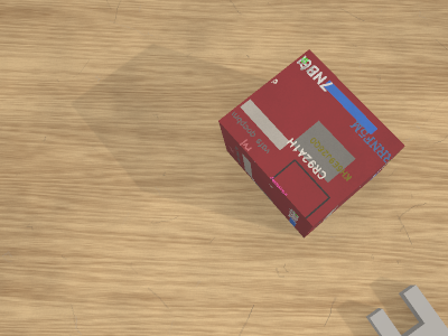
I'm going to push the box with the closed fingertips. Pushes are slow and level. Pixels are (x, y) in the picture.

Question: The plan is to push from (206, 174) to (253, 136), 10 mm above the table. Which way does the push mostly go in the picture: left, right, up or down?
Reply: right

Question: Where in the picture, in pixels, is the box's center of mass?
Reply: (306, 148)

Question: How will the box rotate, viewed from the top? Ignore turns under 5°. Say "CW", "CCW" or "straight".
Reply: CW
